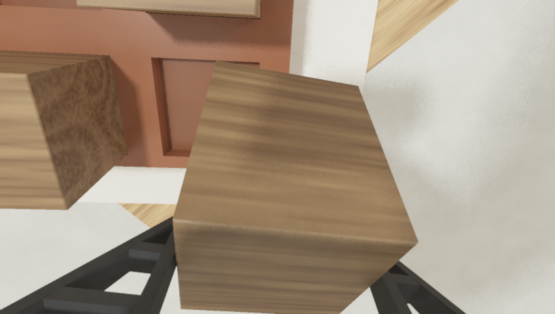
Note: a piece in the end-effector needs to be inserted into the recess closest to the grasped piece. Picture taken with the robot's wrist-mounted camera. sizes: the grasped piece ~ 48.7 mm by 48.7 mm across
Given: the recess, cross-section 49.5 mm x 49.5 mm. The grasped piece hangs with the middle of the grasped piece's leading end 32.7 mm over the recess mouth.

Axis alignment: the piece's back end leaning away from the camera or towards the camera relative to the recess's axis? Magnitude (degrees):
Away, 20°

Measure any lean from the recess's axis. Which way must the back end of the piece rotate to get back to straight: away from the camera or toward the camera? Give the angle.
Toward the camera, 20°

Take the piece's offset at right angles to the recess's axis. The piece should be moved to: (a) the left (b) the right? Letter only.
a

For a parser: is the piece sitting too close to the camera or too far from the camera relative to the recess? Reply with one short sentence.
It is too close to the camera.

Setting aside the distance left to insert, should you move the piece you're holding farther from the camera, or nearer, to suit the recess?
Farther

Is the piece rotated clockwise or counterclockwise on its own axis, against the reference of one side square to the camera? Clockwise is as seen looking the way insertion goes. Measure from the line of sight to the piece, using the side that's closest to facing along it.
Clockwise

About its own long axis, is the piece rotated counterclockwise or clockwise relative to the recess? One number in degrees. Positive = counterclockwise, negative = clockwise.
-8

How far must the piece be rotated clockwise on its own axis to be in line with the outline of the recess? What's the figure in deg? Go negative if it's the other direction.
-8

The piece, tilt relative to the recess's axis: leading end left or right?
Left

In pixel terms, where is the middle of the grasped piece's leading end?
(275, 128)

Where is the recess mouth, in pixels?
(208, 112)

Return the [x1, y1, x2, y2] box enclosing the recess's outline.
[150, 57, 259, 159]

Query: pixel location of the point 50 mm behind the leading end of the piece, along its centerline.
(277, 246)

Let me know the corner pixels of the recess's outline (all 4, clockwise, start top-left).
(150, 57), (259, 62), (257, 159), (163, 156)

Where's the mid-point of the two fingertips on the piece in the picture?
(278, 237)

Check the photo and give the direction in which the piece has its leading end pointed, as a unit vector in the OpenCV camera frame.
[-0.02, -0.71, 0.70]

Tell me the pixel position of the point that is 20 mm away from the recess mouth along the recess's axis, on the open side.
(200, 125)

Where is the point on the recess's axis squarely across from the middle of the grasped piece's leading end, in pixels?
(193, 135)
